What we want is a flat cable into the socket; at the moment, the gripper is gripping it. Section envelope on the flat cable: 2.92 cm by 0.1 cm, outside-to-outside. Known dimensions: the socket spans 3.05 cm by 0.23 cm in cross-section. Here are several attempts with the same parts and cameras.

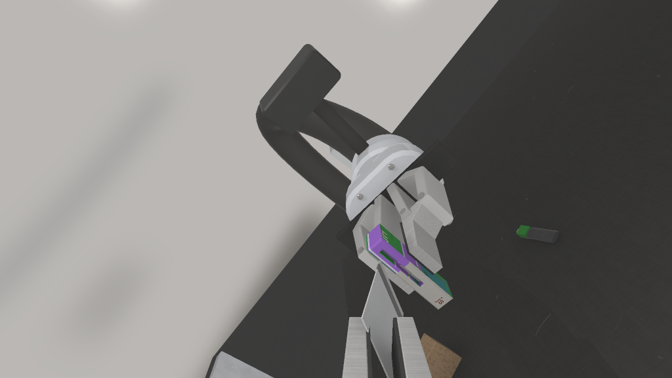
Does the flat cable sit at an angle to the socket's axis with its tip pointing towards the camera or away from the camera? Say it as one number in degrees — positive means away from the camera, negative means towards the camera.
12
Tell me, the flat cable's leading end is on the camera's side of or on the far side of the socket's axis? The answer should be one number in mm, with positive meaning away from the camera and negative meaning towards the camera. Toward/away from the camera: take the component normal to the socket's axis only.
0
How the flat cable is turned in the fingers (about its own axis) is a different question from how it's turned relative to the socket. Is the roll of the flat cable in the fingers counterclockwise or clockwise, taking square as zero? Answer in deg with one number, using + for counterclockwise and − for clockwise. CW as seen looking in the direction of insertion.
23
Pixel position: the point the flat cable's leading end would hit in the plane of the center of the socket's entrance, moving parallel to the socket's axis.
[388, 270]

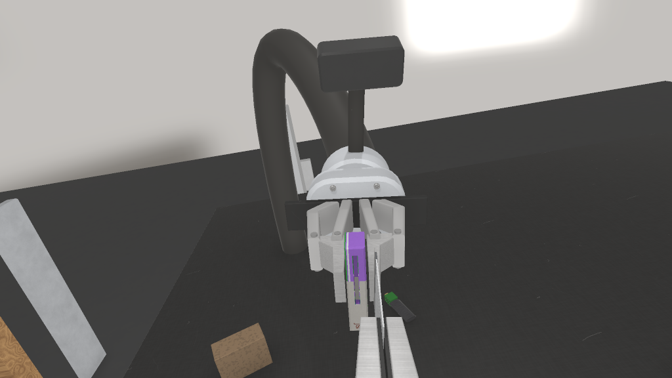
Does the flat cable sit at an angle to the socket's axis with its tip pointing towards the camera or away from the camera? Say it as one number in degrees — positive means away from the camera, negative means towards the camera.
0
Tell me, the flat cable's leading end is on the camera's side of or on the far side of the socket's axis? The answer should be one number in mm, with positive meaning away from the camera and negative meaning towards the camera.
-12
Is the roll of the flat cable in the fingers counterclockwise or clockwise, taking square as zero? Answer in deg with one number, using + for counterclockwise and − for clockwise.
0
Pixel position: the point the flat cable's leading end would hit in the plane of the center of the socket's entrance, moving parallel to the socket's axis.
[373, 260]

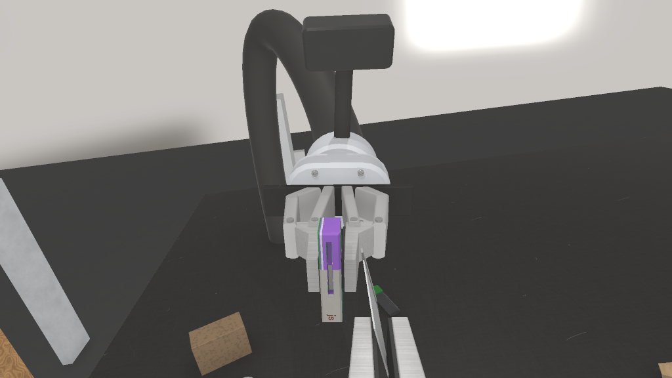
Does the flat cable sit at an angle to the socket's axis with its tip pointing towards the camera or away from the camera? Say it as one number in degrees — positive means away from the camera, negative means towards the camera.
1
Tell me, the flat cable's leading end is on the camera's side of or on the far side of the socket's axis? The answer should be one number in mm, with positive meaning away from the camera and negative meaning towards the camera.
-1
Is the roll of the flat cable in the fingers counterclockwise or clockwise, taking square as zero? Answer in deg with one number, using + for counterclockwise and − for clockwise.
13
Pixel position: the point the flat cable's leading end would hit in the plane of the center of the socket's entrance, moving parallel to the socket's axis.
[368, 269]

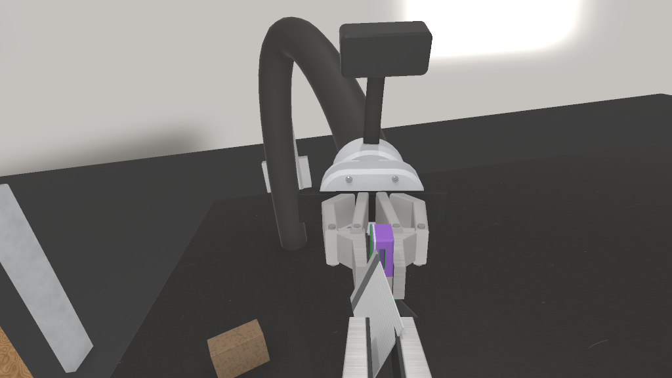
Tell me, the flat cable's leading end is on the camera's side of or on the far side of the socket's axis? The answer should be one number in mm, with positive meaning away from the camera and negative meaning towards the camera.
-3
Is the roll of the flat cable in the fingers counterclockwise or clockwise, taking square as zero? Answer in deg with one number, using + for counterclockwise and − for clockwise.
-24
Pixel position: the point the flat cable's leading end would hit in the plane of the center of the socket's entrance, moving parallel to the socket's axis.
[363, 273]

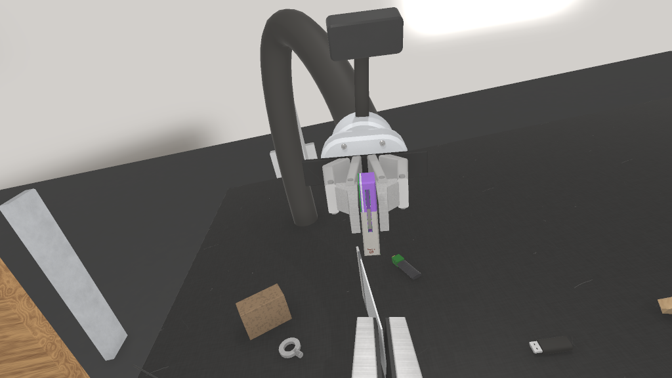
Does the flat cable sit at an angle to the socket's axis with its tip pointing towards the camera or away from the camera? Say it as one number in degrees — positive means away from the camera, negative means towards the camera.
0
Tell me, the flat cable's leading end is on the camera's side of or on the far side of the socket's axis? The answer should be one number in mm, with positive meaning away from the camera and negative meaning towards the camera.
-1
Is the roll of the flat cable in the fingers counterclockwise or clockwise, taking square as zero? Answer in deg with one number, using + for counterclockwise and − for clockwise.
6
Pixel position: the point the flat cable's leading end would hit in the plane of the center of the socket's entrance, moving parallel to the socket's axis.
[358, 210]

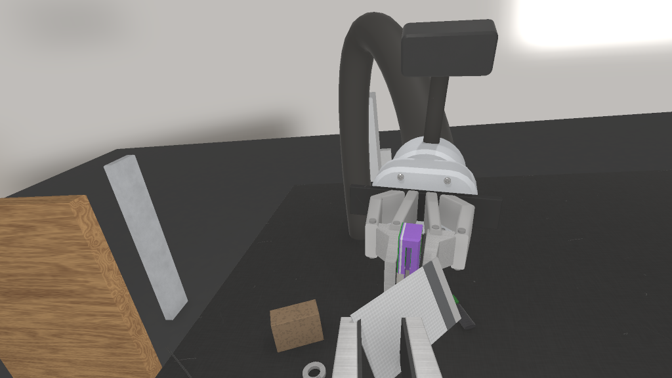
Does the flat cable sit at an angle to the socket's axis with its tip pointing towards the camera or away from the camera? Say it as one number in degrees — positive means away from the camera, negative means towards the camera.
-3
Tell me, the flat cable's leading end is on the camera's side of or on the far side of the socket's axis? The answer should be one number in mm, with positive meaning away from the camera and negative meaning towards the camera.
-7
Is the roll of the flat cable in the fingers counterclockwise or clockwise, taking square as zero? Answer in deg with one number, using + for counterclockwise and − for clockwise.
32
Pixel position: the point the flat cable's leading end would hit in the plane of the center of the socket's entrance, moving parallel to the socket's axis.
[448, 268]

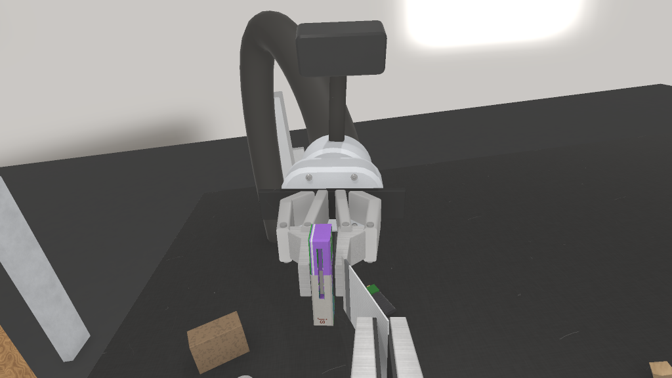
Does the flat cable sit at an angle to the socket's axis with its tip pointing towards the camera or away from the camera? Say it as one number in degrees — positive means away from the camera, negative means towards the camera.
9
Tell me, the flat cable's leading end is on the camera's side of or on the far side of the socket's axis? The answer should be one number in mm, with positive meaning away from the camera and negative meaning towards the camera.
-3
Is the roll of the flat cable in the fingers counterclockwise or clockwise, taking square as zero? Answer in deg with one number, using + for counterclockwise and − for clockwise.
1
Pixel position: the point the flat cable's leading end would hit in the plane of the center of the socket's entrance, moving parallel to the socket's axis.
[344, 272]

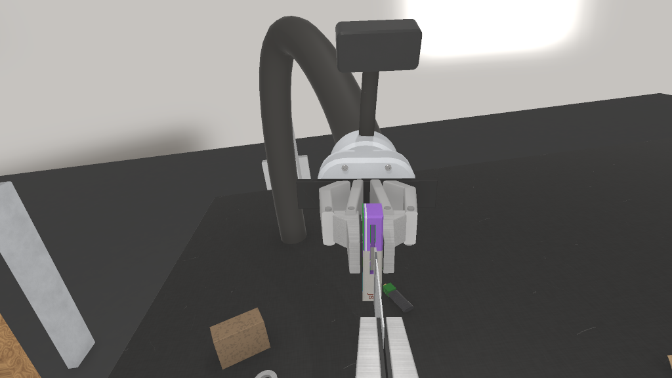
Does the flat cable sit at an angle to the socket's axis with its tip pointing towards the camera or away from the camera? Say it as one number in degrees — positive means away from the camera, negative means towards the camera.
0
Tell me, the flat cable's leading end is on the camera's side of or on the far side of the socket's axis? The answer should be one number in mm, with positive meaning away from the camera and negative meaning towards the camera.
0
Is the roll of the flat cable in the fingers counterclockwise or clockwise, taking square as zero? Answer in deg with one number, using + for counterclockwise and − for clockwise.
0
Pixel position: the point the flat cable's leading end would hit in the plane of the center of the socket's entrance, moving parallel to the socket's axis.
[372, 250]
